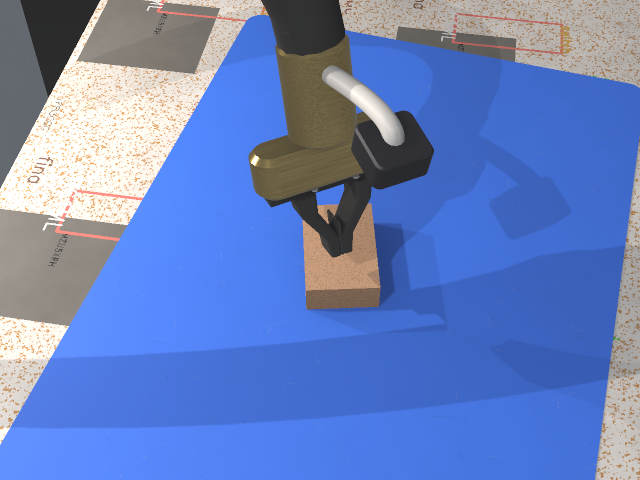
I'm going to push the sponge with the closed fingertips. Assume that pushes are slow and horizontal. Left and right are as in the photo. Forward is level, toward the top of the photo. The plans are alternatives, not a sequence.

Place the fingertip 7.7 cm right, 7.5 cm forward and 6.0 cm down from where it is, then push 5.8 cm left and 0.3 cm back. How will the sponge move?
It slides, and turns counterclockwise by about 25° (seen from above).

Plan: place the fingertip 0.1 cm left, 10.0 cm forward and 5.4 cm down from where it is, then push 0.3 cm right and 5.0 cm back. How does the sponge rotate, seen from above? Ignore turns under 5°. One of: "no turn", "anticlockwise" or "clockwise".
no turn

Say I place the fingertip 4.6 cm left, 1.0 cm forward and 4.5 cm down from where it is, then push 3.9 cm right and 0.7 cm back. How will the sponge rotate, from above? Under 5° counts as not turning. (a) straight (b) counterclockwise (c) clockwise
b

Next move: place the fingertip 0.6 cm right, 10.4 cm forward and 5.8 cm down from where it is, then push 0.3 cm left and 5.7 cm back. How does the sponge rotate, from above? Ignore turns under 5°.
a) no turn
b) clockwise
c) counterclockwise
a

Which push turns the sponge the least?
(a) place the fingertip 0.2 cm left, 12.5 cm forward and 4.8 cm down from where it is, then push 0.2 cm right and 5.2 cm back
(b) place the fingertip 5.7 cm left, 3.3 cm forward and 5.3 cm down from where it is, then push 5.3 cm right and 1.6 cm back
(a)

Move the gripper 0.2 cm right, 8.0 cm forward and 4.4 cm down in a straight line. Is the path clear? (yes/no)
no

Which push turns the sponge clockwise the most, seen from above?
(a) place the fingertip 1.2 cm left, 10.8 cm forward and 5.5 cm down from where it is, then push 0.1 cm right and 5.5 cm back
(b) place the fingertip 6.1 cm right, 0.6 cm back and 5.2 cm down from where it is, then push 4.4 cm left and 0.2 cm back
(b)

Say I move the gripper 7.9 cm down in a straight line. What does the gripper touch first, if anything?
The sponge
